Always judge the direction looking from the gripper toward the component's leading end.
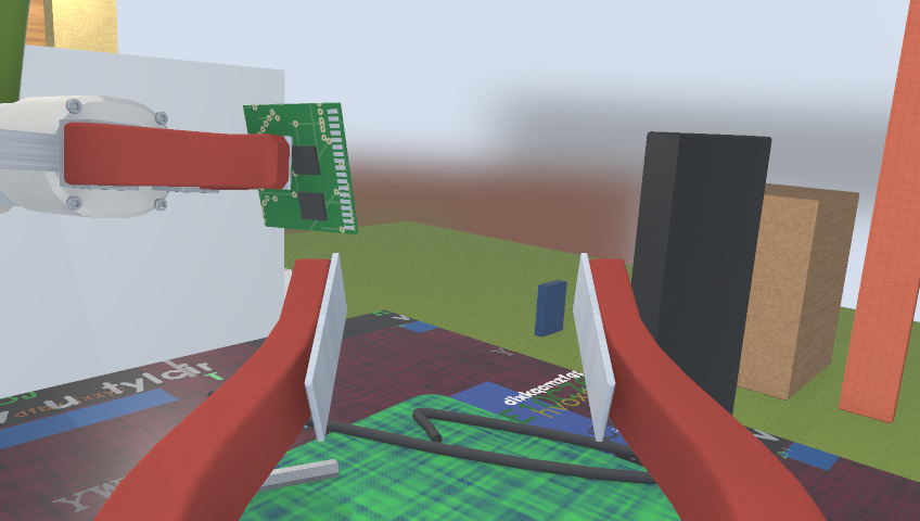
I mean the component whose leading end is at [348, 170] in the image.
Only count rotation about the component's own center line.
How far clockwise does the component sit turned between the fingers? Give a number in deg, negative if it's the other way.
16

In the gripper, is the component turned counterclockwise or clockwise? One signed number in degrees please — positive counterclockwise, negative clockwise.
-16
